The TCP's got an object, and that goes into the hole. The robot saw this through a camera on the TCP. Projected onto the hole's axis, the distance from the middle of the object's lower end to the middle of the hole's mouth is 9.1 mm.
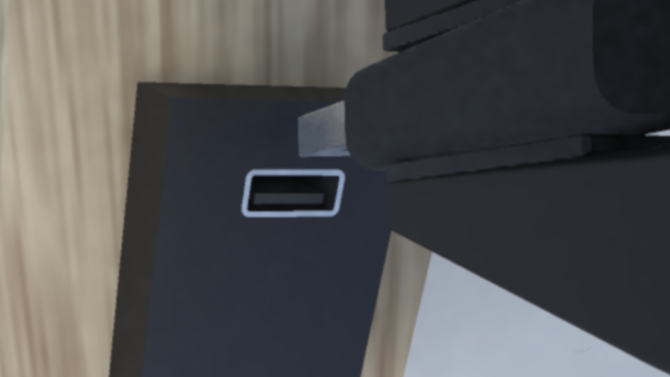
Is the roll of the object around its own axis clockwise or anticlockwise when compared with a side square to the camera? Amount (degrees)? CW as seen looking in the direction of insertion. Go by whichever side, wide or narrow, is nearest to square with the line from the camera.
14° clockwise
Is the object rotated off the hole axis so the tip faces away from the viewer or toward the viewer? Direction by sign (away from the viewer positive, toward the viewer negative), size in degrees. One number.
+11
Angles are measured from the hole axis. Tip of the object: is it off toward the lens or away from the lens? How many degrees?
Away from the lens, 11°
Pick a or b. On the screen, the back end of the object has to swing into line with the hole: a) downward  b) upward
a
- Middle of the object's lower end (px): (347, 136)
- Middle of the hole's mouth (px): (293, 193)
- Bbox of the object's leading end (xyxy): [296, 115, 396, 156]
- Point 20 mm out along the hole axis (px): (384, 241)
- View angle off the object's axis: 29°
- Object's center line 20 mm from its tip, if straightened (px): (463, 178)
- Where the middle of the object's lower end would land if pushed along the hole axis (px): (307, 121)
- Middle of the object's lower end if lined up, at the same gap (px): (330, 213)
